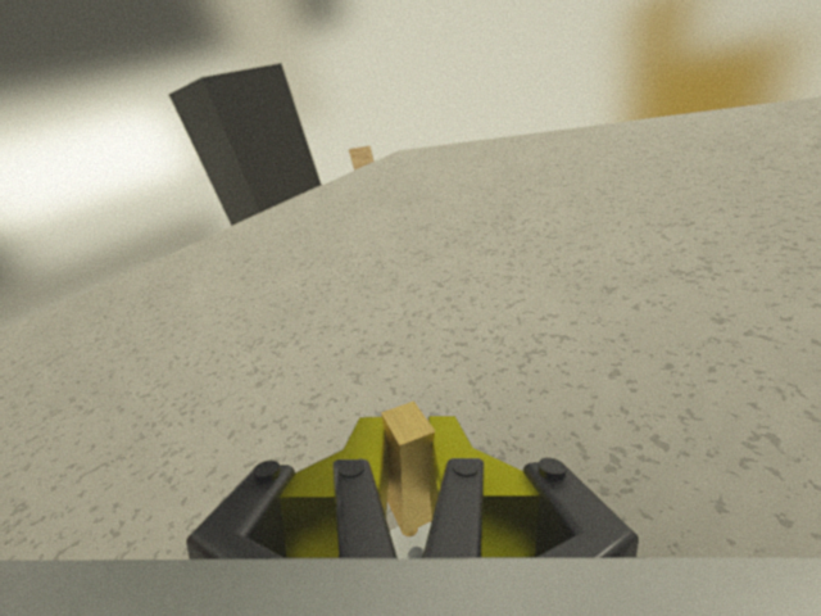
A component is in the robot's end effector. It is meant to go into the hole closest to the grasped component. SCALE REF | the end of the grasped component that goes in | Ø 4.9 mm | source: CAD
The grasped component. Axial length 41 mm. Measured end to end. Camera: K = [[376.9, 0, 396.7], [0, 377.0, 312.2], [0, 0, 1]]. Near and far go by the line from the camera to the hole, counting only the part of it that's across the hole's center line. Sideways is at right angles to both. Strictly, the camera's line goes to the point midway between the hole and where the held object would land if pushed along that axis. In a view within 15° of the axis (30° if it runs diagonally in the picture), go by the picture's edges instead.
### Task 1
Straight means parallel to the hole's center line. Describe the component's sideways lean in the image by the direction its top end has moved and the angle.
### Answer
Right, 11.1°
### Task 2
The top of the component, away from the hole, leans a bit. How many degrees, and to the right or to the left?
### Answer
11.1° to the right
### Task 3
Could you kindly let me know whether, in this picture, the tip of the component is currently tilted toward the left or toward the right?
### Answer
The tip is tilted toward the left.
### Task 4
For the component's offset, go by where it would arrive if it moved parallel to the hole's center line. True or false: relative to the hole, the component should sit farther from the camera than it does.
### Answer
False
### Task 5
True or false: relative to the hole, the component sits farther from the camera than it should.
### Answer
True
